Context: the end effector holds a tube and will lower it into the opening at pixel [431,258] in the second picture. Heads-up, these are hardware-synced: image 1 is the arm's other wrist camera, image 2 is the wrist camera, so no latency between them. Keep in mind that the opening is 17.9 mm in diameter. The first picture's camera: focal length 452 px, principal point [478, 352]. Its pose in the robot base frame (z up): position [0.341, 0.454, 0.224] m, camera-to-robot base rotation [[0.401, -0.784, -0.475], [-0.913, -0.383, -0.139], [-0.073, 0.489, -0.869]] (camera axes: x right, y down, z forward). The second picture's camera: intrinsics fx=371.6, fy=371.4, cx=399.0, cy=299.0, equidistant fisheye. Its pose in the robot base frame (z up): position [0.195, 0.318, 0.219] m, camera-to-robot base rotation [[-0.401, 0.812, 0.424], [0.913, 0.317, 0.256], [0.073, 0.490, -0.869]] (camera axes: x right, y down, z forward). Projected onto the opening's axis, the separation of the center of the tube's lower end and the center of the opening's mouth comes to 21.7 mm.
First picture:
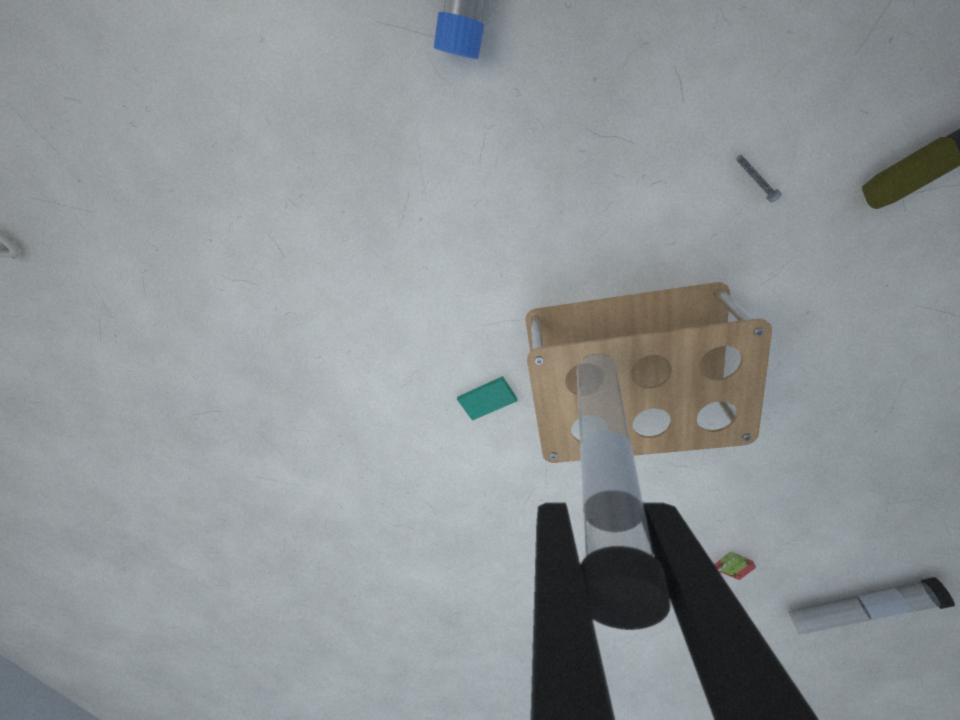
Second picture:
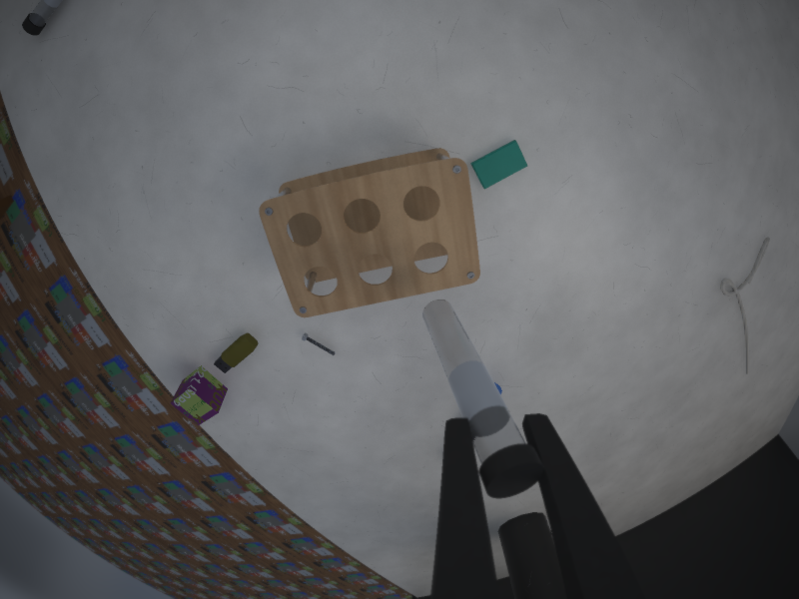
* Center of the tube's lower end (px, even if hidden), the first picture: [596, 369]
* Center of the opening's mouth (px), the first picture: [584, 380]
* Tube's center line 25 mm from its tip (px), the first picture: [600, 406]
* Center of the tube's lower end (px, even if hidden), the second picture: [437, 312]
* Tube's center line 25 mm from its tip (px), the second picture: [451, 341]
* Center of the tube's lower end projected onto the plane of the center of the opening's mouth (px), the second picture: [430, 291]
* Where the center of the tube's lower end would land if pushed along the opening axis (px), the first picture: [588, 343]

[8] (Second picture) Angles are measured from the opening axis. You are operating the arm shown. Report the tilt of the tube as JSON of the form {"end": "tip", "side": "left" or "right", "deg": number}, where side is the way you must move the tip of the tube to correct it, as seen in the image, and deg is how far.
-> {"end": "tip", "side": "right", "deg": 5}

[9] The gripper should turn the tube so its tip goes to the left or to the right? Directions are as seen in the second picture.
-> So the tip goes to the right.

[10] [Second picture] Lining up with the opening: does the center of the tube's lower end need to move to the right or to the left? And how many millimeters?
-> Right, 5.8 mm

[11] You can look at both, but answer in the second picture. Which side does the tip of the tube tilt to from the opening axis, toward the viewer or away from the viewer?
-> Toward

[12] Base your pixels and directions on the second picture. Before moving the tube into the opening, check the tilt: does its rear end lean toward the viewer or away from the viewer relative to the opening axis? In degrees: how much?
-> Away, 2°

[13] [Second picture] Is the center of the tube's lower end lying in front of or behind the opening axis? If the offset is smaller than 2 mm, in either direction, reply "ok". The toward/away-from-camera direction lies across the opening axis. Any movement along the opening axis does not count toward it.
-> Behind

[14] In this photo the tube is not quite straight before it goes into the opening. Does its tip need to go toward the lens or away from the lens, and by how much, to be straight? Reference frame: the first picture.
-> Toward the lens, 2°

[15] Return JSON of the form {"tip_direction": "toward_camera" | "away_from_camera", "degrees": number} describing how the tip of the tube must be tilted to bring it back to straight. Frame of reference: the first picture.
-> {"tip_direction": "toward_camera", "degrees": 2}

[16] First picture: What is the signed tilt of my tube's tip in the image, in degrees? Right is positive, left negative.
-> 5°

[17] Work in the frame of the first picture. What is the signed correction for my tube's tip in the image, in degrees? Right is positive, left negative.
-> -5°
